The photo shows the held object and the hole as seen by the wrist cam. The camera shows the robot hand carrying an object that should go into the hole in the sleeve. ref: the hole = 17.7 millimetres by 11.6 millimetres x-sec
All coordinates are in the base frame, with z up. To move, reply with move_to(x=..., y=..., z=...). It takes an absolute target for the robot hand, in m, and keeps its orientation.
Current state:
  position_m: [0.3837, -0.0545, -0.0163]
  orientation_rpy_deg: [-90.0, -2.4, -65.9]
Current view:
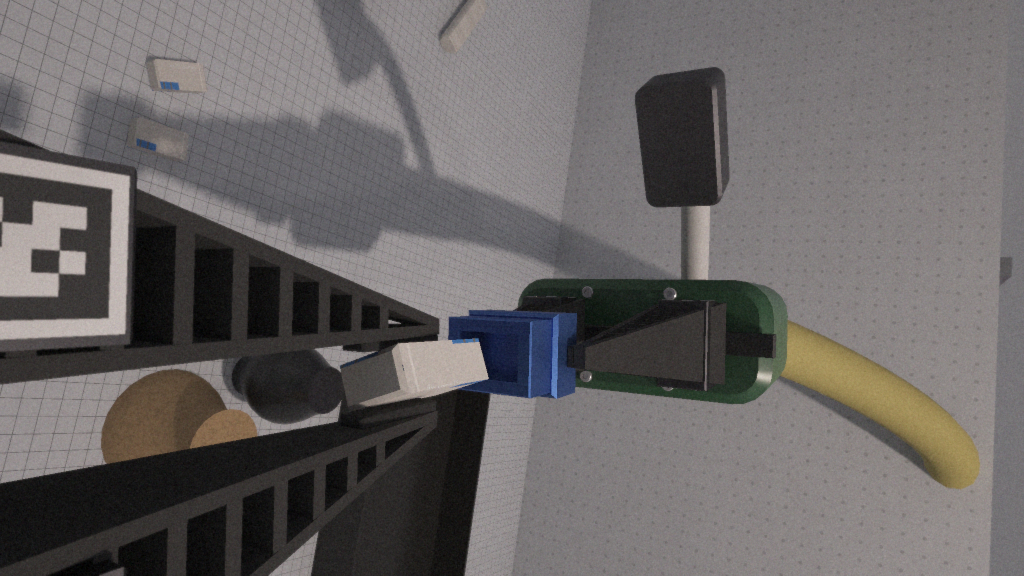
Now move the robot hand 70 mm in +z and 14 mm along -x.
move_to(x=0.3697, y=-0.0545, z=0.0537)
